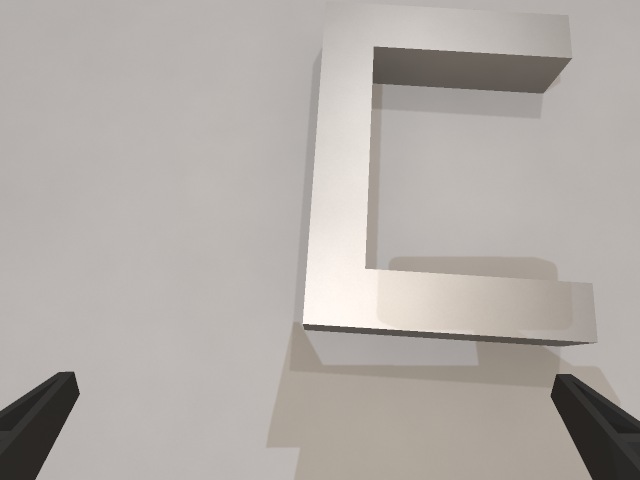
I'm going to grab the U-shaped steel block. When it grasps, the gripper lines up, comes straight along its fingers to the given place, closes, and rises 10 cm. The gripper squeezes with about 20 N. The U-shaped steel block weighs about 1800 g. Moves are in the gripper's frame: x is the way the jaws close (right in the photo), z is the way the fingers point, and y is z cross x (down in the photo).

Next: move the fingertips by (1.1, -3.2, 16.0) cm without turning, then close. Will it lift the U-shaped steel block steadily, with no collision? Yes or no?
No
